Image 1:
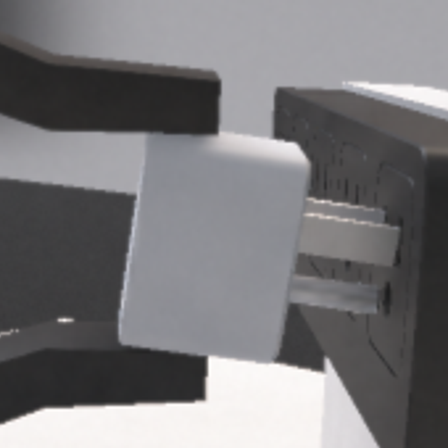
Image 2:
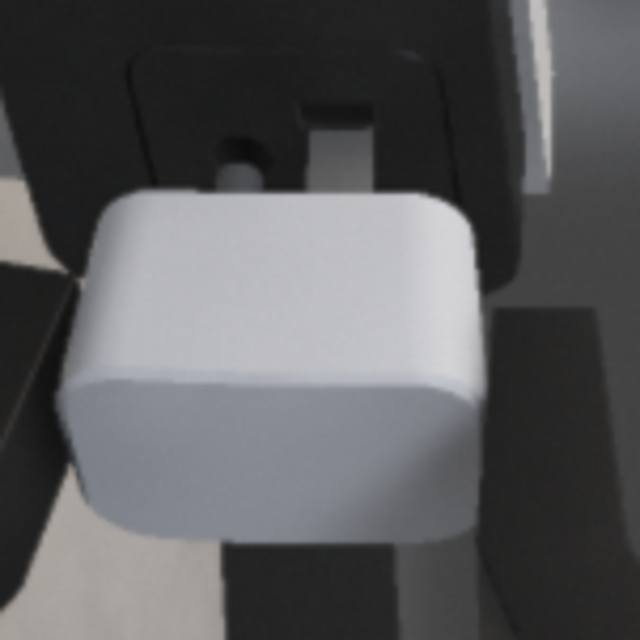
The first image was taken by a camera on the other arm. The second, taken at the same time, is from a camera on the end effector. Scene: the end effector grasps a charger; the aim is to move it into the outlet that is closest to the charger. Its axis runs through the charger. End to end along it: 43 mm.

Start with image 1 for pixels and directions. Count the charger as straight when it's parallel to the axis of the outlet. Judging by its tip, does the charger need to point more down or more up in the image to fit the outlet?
up

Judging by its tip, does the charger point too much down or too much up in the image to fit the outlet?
down

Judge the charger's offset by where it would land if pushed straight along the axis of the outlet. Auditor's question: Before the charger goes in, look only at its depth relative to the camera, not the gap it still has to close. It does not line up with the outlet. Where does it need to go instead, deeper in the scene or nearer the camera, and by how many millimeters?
Deeper in the scene, 1.6 mm

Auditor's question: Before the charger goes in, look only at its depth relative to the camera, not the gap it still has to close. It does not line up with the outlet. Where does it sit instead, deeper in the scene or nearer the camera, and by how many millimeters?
Nearer the camera, 1.6 mm

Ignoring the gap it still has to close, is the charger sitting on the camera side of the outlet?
Yes
